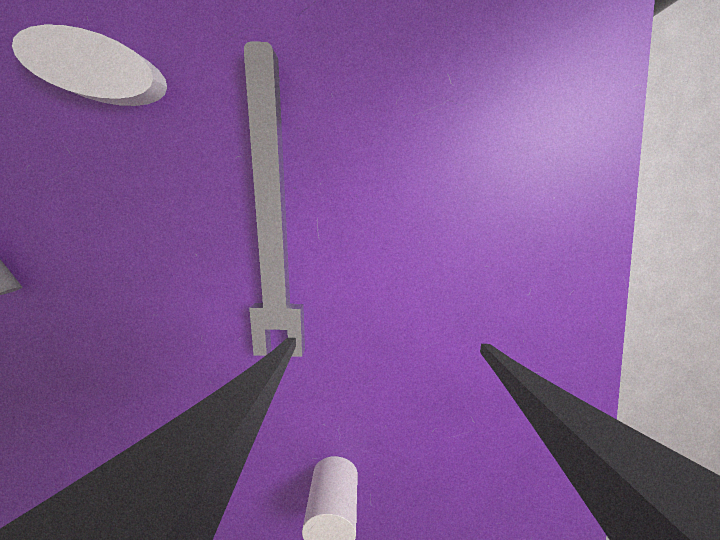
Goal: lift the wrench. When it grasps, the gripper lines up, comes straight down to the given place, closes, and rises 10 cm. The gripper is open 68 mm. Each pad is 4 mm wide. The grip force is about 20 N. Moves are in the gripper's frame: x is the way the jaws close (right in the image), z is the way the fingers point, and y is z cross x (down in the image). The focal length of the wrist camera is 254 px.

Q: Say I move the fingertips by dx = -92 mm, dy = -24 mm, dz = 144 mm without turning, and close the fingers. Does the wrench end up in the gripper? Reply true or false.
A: true
